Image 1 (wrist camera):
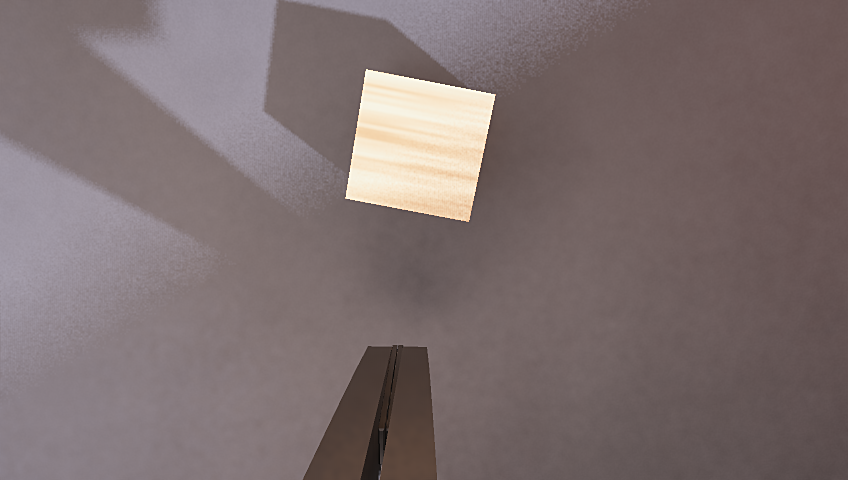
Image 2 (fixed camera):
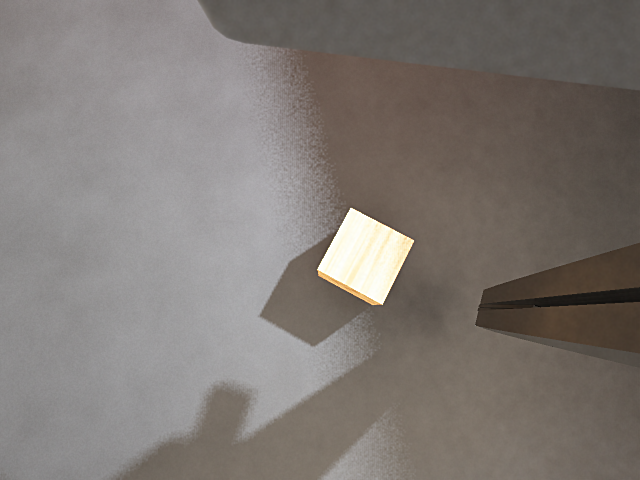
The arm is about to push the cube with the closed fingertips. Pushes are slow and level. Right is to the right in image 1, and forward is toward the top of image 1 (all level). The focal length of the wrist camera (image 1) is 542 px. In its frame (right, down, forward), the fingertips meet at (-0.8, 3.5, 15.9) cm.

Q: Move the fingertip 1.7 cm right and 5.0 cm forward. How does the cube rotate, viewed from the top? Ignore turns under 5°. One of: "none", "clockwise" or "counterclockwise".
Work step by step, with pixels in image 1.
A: The push goes from (398, 358) to (458, 188).
In image 1, it goes mostly up.
The center of mass is at (420, 145).
The push's line passes right of the center of mass.
Pushing up, right of the center of mass, turns it counterclockwise.
Answer: counterclockwise

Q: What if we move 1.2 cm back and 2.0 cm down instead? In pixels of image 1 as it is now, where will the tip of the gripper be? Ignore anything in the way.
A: (402, 366)

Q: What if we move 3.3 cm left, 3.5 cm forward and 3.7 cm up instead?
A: (230, 277)

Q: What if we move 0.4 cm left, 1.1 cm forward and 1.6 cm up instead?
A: (379, 345)

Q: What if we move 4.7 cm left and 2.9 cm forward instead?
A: (231, 261)

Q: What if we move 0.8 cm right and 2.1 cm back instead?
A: (423, 424)
